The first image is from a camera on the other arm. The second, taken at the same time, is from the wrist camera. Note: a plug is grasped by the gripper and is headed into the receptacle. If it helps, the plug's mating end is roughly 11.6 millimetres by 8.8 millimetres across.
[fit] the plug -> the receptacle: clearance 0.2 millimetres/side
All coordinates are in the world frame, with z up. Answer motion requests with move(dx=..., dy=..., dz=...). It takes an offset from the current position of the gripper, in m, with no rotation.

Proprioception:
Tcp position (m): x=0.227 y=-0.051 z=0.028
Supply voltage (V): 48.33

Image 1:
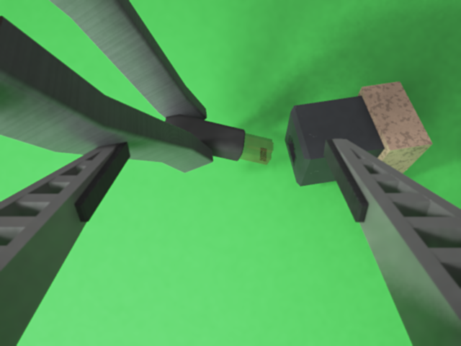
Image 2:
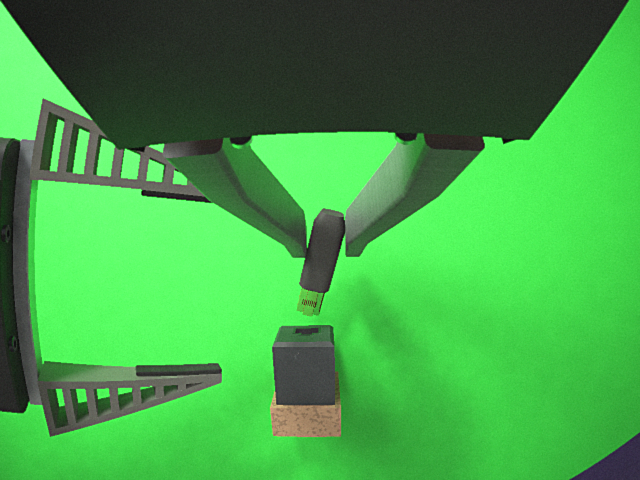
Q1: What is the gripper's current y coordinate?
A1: -0.051
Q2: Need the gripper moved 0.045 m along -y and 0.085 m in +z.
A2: move(dx=0.000, dy=-0.045, dz=0.085)
